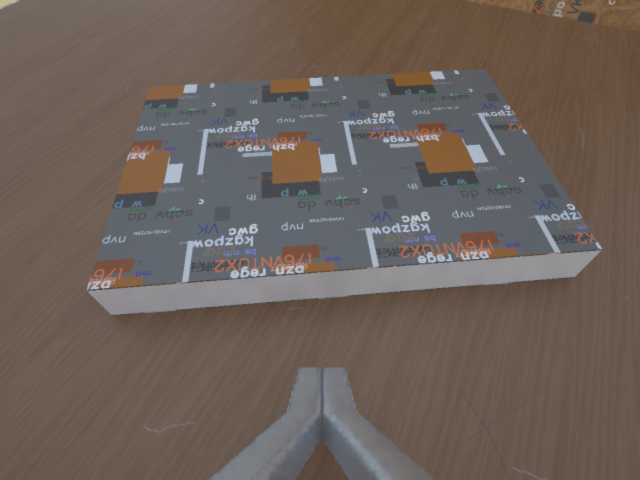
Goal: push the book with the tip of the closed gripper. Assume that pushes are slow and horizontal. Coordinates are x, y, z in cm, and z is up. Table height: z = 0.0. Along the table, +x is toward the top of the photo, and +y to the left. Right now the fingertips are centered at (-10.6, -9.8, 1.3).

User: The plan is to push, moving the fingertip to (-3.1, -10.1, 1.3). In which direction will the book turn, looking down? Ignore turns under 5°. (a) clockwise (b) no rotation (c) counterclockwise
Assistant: b
